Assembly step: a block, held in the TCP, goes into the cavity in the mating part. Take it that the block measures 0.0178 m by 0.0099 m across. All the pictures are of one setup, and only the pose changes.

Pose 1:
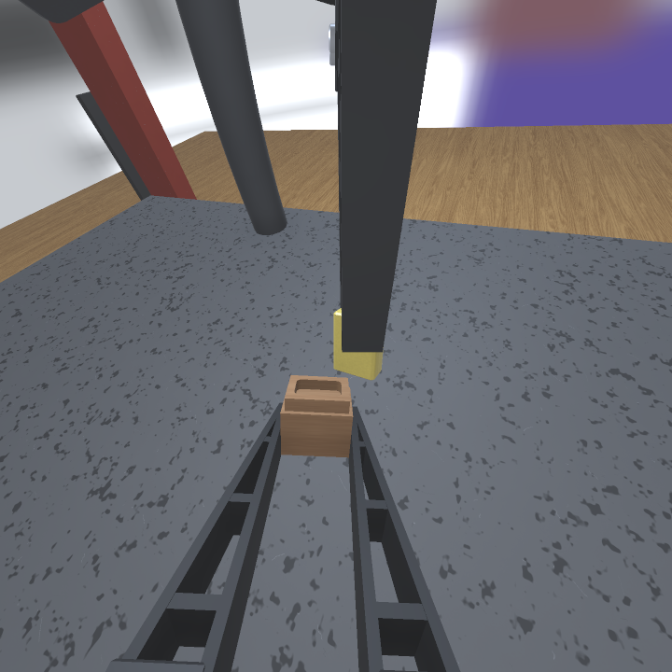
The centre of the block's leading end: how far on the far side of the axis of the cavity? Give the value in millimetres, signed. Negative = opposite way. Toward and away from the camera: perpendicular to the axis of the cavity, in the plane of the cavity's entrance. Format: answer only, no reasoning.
1.0
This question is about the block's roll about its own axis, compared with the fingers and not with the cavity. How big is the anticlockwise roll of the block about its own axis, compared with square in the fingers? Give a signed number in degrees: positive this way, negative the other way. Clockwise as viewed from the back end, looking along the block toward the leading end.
-29.2
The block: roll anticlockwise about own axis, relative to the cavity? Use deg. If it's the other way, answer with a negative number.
-29.2
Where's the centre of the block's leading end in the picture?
(357, 370)
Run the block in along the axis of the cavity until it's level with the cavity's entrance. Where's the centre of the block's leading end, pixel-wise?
(355, 388)

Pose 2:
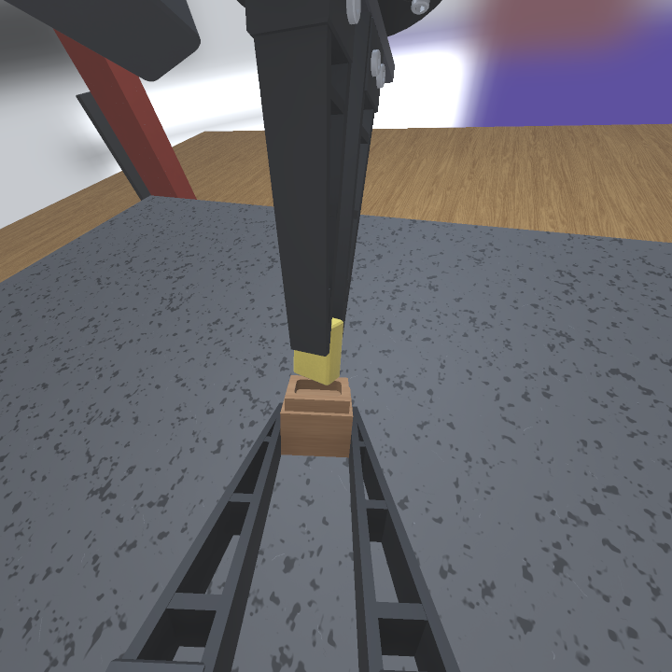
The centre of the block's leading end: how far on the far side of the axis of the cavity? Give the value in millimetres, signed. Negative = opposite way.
2.2
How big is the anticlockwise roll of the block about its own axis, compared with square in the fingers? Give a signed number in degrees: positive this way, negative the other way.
-12.5
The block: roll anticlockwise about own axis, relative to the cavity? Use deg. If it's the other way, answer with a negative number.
-32.2
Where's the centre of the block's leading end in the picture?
(316, 375)
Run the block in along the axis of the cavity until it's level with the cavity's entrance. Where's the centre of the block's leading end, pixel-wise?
(316, 384)

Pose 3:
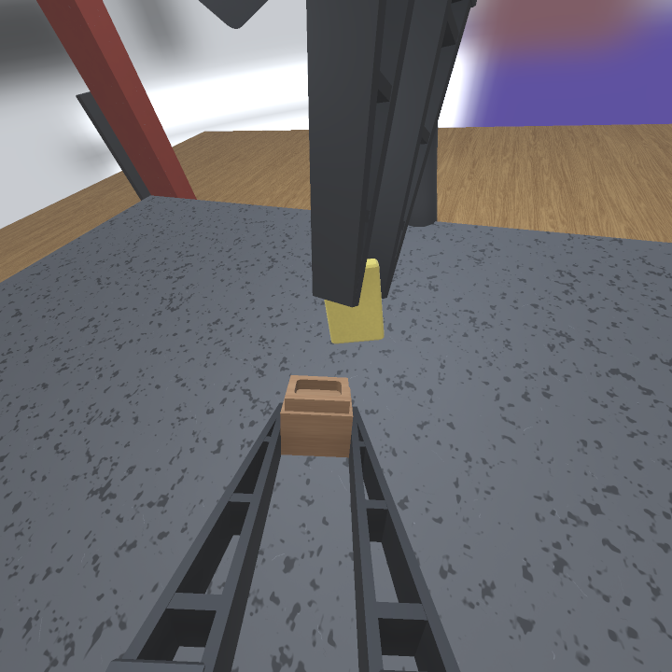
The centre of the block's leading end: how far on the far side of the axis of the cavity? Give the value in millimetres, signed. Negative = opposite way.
-8.8
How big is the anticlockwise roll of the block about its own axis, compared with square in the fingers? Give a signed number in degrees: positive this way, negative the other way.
29.0
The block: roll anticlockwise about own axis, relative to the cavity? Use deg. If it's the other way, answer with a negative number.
-4.8
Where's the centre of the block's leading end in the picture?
(357, 336)
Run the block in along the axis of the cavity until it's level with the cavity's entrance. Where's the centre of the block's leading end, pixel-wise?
(351, 402)

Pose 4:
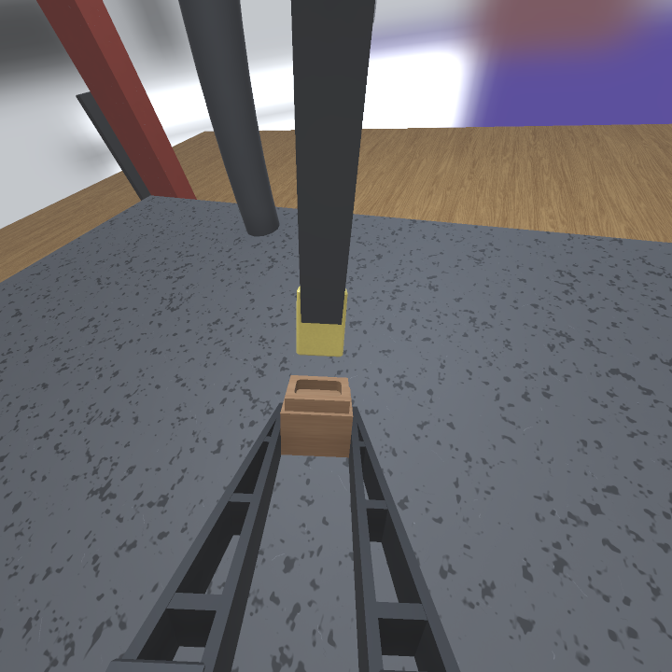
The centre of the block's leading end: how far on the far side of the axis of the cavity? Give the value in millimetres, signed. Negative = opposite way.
0.0
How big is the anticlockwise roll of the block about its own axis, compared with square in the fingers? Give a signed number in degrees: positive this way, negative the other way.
0.0
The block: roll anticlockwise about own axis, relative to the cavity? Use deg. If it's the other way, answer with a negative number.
0.0
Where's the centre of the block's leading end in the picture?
(320, 351)
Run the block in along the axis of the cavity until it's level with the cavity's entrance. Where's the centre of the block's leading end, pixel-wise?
(318, 387)

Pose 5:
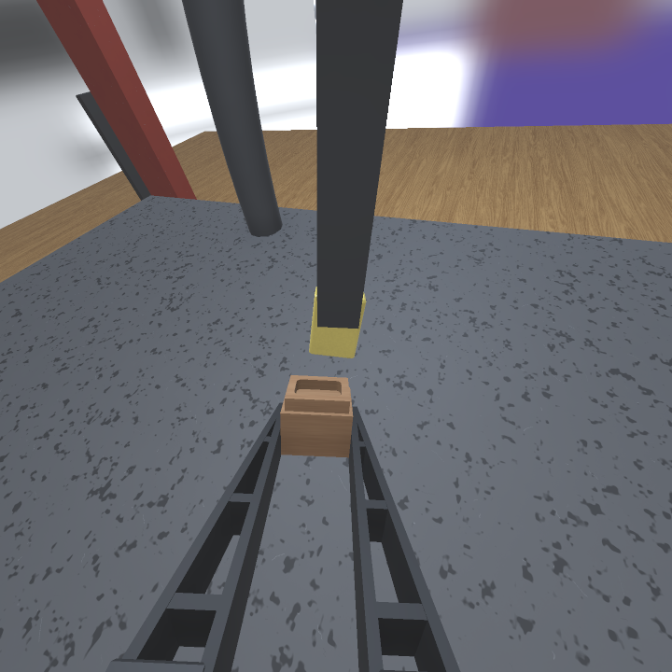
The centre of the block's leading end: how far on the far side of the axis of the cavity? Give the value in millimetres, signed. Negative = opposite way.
1.5
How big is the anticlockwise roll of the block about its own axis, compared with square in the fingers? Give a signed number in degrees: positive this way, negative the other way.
0.4
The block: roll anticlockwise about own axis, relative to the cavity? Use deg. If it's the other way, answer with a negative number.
0.0
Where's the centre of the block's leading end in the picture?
(331, 350)
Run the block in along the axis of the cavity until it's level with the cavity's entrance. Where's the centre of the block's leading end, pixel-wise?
(329, 385)

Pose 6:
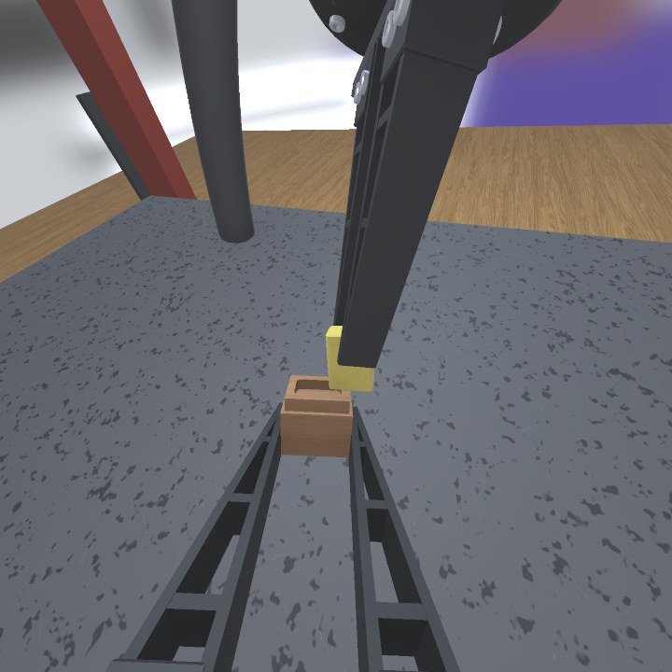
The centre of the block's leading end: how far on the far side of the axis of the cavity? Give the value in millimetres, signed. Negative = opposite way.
1.8
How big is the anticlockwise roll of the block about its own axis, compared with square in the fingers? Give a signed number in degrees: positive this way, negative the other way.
-18.7
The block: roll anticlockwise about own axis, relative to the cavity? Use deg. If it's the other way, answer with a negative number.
-10.8
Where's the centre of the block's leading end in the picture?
(351, 384)
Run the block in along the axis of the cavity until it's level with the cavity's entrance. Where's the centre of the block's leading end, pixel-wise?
(351, 387)

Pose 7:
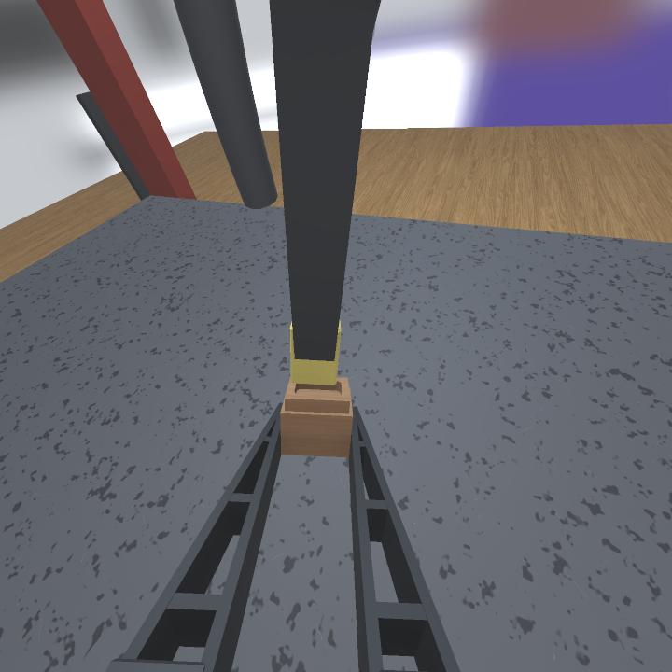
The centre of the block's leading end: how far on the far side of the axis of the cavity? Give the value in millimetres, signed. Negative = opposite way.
-1.3
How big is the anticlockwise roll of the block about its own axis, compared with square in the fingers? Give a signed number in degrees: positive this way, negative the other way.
0.0
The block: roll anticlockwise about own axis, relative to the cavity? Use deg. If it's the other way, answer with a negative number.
0.0
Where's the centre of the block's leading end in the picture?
(314, 377)
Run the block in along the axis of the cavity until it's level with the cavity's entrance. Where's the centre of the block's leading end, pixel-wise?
(313, 388)

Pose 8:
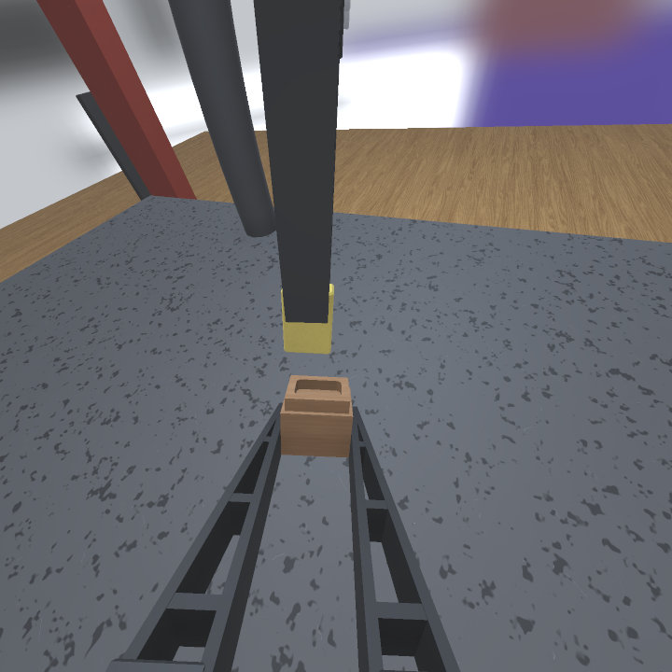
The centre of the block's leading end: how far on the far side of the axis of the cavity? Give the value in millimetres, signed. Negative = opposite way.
0.5
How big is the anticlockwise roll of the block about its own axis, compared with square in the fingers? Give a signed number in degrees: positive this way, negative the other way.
0.0
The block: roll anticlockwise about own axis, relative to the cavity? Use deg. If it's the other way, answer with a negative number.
-0.5
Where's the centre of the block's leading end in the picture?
(308, 347)
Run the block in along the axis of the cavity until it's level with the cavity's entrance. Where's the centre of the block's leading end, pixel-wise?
(307, 386)
